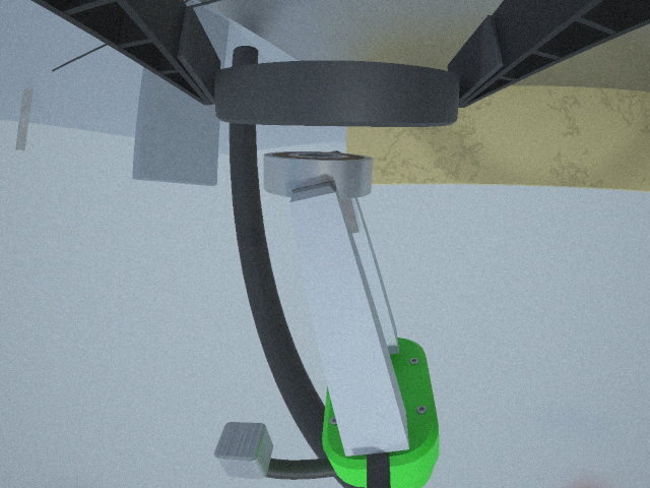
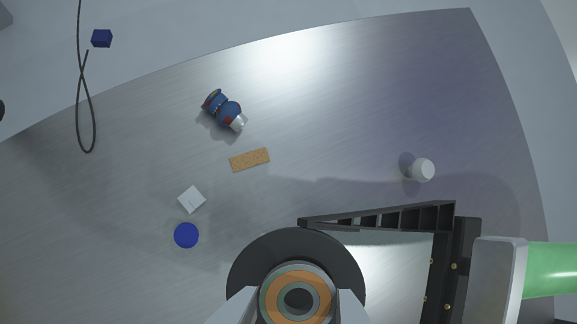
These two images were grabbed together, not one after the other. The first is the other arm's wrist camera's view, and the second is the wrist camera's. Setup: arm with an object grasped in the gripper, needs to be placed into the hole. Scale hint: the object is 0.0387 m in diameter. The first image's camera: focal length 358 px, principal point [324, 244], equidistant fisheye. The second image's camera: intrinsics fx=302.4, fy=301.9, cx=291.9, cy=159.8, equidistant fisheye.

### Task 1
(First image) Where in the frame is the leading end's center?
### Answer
[318, 155]
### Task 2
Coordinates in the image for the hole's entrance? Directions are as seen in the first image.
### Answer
[321, 114]
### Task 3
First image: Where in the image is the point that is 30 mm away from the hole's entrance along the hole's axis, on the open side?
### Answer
[321, 196]
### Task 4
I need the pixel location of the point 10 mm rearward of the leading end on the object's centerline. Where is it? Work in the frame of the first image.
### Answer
[317, 183]
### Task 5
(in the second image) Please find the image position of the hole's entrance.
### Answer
[298, 290]
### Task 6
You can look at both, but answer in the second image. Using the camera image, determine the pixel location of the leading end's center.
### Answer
[297, 295]
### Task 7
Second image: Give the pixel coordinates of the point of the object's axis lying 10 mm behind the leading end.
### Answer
[298, 300]
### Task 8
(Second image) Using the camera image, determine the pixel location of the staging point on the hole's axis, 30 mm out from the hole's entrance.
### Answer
[294, 306]
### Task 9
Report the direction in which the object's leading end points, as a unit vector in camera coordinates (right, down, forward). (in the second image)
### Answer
[-0.04, 0.18, 0.98]
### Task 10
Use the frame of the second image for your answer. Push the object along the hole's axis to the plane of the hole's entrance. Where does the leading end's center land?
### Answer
[298, 288]
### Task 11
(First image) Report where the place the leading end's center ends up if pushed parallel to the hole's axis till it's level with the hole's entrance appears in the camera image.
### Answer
[318, 114]
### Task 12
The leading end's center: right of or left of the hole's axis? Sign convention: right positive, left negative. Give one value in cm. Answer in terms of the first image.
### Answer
-0.10
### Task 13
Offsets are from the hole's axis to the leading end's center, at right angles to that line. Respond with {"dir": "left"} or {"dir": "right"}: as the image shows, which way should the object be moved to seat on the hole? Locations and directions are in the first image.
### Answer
{"dir": "right"}
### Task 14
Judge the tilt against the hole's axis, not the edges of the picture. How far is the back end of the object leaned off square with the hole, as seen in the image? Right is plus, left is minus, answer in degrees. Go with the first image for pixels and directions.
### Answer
-2.0°
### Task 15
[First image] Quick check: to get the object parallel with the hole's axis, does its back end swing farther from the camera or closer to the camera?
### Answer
farther
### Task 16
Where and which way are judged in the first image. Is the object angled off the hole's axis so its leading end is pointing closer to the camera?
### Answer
no
